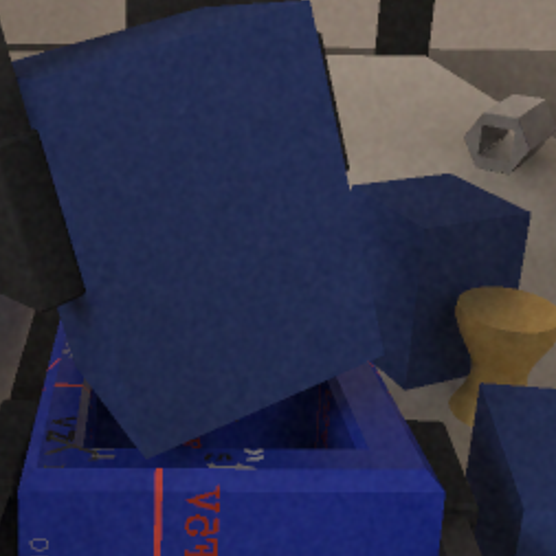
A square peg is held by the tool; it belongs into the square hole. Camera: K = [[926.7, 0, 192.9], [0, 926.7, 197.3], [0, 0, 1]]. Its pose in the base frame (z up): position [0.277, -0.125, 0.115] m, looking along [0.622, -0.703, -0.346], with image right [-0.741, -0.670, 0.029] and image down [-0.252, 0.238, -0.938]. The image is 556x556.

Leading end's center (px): [217, 360]
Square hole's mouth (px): [212, 382]
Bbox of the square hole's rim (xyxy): [82, 333, 358, 445]
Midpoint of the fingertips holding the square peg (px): [180, 229]
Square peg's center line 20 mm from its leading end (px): [177, 210]
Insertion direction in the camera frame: [-0.03, 0.97, 0.25]
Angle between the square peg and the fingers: 0.0°
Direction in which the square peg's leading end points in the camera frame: [0.24, 0.93, 0.26]
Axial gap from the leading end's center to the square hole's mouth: 5.2 mm
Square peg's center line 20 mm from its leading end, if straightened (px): [224, 204]
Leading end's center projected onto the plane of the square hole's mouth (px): [215, 399]
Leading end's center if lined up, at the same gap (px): [213, 345]

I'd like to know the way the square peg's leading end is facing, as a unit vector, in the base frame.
[-0.25, -0.12, -0.96]

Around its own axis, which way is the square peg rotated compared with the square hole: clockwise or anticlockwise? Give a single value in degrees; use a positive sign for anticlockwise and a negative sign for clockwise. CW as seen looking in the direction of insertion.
19.3

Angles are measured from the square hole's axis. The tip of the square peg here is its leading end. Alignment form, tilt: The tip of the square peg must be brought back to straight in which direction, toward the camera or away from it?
The tip must be brought back 1.9° toward the camera.

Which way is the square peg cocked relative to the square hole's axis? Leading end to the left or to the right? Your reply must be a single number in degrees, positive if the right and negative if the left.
15.8

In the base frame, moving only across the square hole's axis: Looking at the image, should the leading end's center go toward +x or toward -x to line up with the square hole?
+x

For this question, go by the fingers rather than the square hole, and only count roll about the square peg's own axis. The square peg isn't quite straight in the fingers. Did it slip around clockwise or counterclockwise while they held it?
It slipped around clockwise, 12.6 degrees.

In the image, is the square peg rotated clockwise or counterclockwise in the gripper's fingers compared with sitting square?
clockwise

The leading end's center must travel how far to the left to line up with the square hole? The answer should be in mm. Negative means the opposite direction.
0.5

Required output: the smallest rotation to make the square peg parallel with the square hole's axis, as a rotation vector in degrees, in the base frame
[11, -11, -2]

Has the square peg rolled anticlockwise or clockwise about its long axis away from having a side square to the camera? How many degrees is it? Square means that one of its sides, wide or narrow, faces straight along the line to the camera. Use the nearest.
17.1° anticlockwise

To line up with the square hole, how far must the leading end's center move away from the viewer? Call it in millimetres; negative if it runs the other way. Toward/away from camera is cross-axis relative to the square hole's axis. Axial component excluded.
4.7

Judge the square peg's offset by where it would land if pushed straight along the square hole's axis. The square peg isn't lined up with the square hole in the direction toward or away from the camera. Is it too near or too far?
Too near
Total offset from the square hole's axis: 4.7 mm
